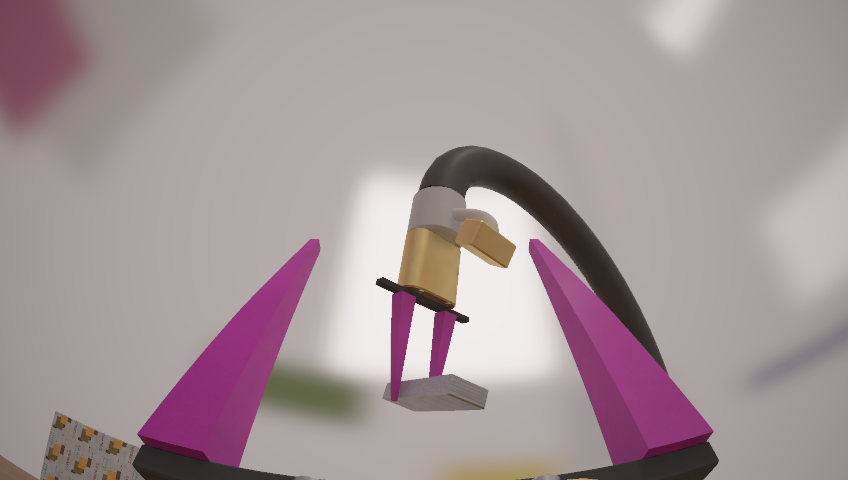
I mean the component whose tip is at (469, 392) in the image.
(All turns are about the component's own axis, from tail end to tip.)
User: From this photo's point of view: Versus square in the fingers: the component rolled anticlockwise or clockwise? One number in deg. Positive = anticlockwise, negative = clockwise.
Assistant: -9.8
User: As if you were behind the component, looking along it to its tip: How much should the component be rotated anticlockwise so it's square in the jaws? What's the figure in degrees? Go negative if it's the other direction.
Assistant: -9.8
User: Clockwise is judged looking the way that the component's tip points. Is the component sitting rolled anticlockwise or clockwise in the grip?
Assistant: Anticlockwise
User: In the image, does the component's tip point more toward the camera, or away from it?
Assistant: Toward
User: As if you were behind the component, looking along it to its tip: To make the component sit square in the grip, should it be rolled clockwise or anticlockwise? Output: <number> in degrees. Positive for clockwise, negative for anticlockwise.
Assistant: +9.8
